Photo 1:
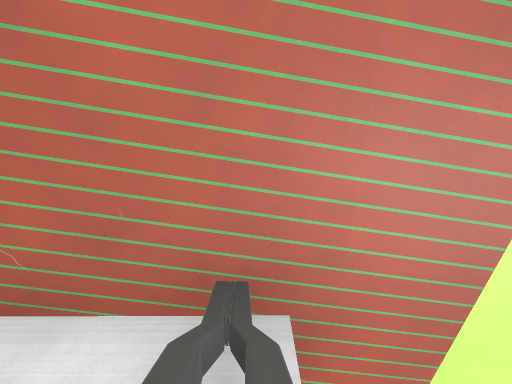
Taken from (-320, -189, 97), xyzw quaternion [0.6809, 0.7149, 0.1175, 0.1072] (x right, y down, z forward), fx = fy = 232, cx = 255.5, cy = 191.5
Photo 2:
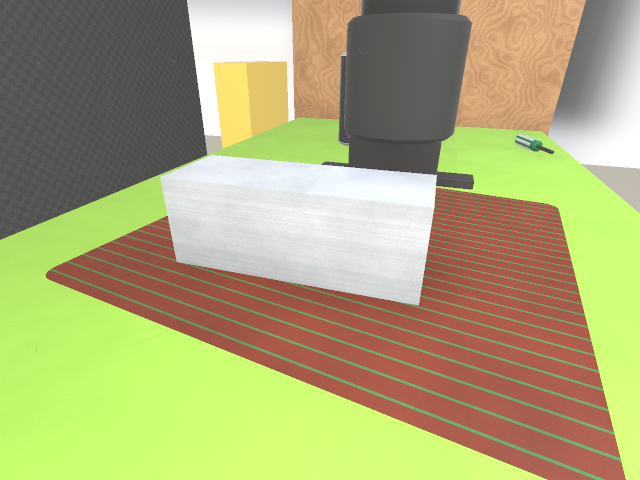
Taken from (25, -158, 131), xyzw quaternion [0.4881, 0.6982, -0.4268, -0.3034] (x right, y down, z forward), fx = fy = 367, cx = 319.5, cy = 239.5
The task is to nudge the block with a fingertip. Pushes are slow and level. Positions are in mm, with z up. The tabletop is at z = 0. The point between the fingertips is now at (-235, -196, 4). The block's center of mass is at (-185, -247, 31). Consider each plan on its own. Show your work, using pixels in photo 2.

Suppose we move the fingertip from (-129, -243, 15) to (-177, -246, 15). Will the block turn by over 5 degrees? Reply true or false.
Center of mass: (301, 220)
Path: (269, 283) to (298, 246)
Looking along the push, its line passes 1 mm right of the center of mass.
That leaves almost no lever to turn it.
Answer: false

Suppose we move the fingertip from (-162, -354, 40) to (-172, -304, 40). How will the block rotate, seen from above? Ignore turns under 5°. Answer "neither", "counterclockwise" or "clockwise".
Center of mass: (301, 220)
Path: (146, 199) to (216, 203)
Looking along the push, its line passes 1 mm right of the center of mass.
That leaves almost no lever to turn it.
Answer: neither
